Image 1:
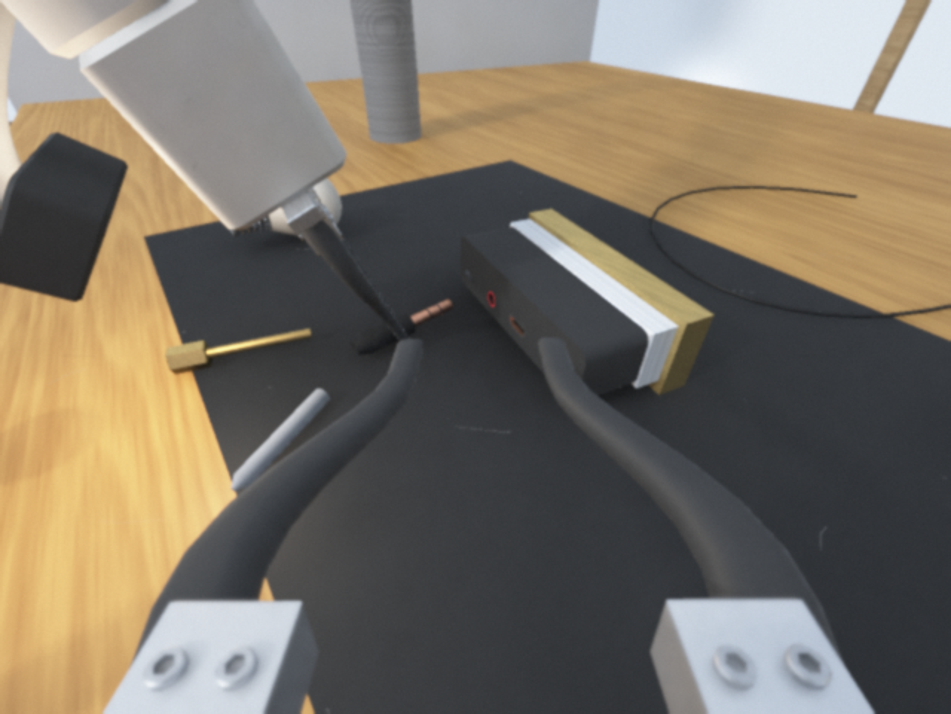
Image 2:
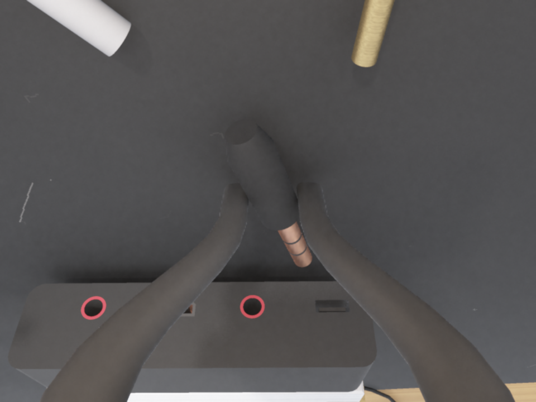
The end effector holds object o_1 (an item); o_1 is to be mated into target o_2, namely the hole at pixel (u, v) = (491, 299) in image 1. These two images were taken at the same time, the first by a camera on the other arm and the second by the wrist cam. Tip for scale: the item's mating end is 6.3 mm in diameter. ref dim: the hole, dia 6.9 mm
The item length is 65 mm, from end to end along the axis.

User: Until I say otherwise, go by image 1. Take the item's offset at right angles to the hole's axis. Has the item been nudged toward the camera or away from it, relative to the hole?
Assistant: Away from it
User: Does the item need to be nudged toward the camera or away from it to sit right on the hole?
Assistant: Toward it
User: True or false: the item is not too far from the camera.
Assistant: False
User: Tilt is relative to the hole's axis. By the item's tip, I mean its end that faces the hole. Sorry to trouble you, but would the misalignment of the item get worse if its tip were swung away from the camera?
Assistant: Yes
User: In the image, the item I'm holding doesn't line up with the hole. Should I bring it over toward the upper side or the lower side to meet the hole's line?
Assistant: lower
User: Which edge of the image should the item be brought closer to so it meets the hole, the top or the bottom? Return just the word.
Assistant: bottom
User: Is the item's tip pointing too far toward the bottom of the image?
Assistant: No
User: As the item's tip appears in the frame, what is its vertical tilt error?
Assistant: Tip tilted up
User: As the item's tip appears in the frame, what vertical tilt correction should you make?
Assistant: Tip tilted down
